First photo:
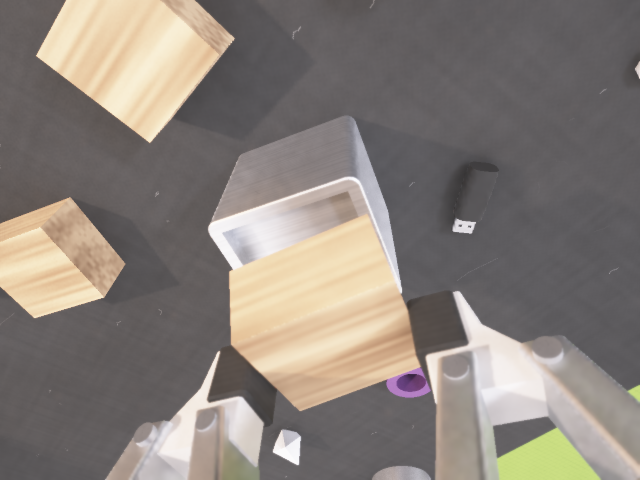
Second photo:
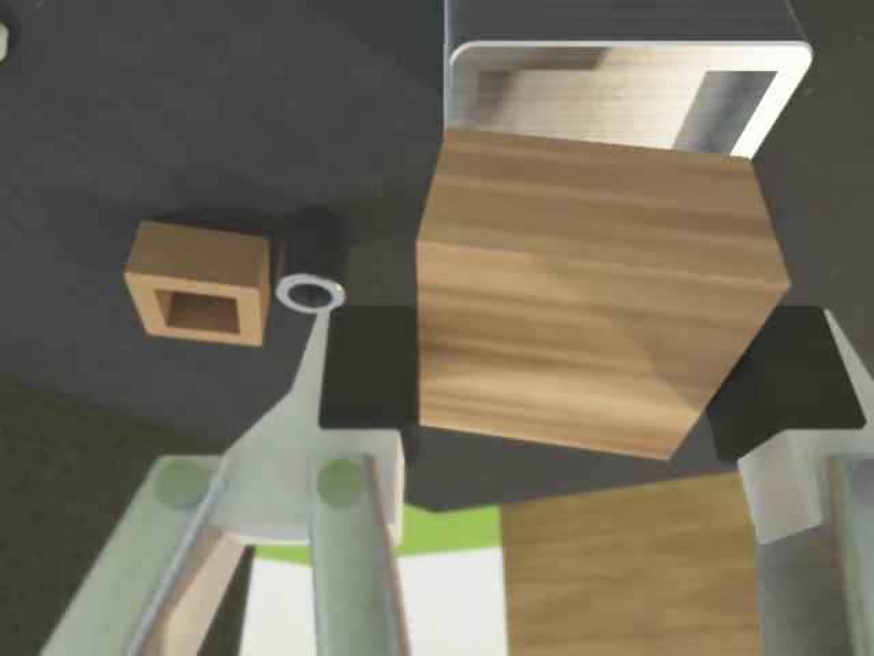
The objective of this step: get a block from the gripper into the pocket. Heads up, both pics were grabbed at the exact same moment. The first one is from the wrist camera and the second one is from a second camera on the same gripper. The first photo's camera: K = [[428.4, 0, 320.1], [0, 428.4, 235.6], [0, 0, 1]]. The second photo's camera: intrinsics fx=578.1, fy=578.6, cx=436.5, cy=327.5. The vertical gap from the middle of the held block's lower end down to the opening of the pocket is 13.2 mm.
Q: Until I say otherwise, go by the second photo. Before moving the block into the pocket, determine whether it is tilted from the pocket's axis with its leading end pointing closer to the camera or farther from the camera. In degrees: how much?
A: Farther, 12 degrees

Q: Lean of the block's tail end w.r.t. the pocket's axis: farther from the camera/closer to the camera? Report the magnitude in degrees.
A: Closer, 12 degrees

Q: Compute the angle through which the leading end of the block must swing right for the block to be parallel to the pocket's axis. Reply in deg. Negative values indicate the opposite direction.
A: -5

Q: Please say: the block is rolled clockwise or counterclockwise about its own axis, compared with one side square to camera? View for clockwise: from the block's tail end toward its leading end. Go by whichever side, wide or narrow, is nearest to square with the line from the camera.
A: Clockwise
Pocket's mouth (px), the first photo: [309, 263]
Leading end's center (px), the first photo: [323, 286]
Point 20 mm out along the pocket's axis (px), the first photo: [304, 313]
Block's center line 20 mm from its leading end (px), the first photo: [339, 351]
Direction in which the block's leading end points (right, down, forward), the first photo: [-0.18, -0.65, 0.74]
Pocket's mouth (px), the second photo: [593, 178]
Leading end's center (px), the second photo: [566, 252]
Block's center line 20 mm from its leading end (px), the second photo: [564, 363]
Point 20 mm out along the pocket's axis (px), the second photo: [613, 287]
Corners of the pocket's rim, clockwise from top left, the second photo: [478, 70], [779, 70], [672, 253], [465, 253]
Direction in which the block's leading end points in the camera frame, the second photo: [0.15, -0.76, 0.63]
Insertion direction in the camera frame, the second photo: [0.00, -0.87, 0.50]
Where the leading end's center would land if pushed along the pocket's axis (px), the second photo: [557, 183]
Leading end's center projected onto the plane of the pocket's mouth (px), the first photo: [324, 255]

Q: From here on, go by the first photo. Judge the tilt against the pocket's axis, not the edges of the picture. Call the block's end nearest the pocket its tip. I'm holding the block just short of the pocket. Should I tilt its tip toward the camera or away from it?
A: Away from the camera.
